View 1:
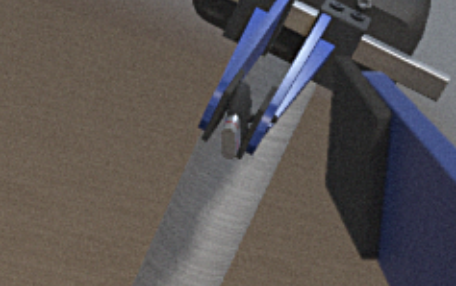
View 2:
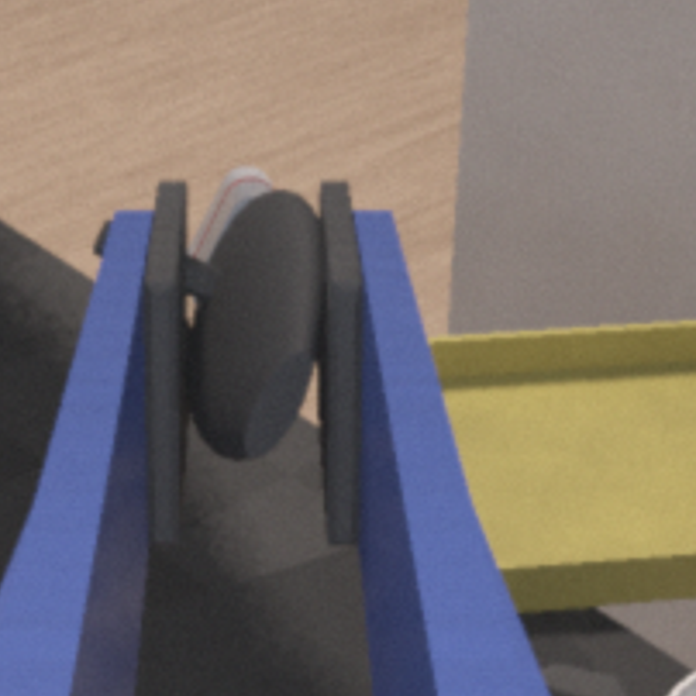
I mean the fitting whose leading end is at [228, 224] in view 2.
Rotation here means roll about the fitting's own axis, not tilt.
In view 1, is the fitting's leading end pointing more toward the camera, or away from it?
toward

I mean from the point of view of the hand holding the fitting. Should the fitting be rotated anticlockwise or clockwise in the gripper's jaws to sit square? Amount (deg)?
26 degrees anticlockwise

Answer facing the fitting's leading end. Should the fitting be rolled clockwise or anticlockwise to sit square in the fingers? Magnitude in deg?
26 degrees clockwise
